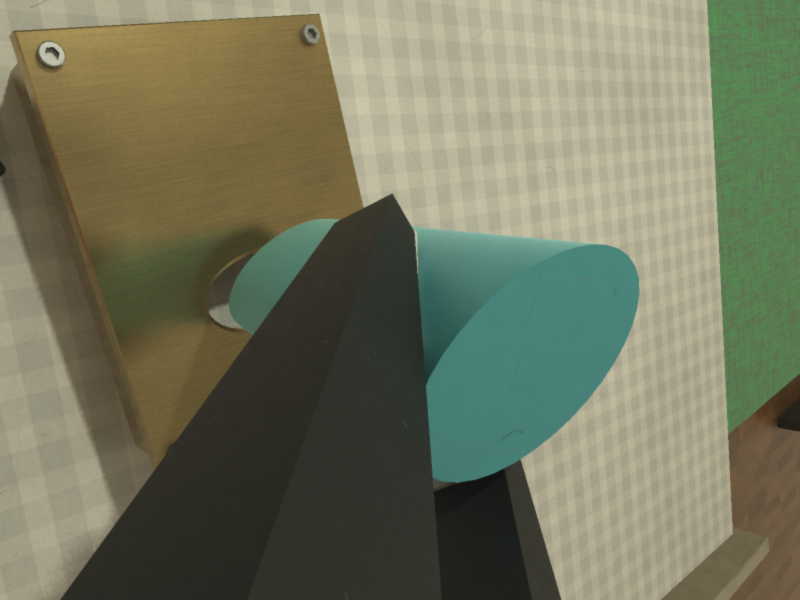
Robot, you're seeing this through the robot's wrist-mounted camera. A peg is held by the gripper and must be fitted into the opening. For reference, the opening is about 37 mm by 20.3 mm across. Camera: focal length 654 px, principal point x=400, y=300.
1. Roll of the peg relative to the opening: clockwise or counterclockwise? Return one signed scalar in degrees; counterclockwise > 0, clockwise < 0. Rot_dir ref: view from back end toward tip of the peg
22
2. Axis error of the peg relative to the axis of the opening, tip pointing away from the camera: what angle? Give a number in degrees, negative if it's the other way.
13
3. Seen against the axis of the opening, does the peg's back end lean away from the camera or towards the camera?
towards
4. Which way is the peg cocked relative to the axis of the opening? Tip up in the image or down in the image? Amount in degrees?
6° up
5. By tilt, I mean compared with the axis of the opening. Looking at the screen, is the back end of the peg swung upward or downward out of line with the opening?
downward
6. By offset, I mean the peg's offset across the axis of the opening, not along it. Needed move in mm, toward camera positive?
-3 mm
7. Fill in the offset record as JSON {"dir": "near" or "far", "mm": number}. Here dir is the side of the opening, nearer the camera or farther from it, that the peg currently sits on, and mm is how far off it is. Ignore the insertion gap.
{"dir": "near", "mm": 3}
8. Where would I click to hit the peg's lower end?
x=293, y=273
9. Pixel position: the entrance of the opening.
x=272, y=287
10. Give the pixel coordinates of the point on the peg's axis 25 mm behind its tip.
x=328, y=285
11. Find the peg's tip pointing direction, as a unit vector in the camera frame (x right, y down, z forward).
[-0.44, -0.14, 0.89]
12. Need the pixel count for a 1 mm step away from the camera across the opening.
3.4
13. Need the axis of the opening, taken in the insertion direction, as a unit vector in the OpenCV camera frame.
[-0.63, -0.04, 0.77]
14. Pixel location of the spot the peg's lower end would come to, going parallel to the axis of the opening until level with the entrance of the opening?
x=263, y=272
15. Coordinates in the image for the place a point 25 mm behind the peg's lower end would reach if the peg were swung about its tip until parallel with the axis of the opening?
x=352, y=274
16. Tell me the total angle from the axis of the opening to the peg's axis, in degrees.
14
